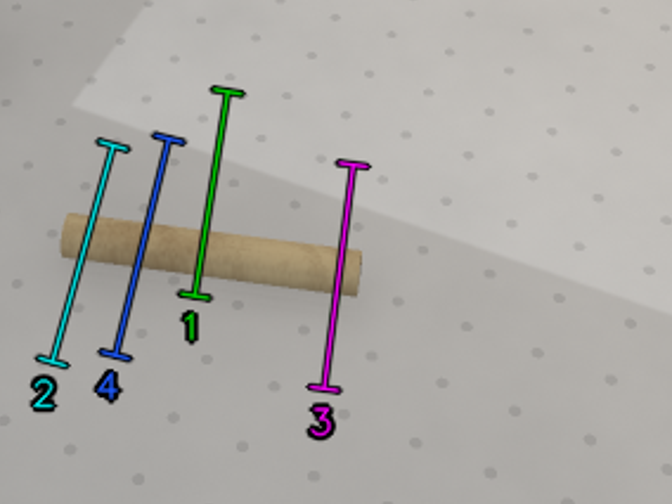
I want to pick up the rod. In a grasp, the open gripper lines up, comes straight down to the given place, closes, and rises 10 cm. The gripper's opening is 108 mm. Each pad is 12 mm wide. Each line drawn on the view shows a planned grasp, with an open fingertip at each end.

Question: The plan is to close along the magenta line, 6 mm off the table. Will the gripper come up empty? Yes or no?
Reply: No
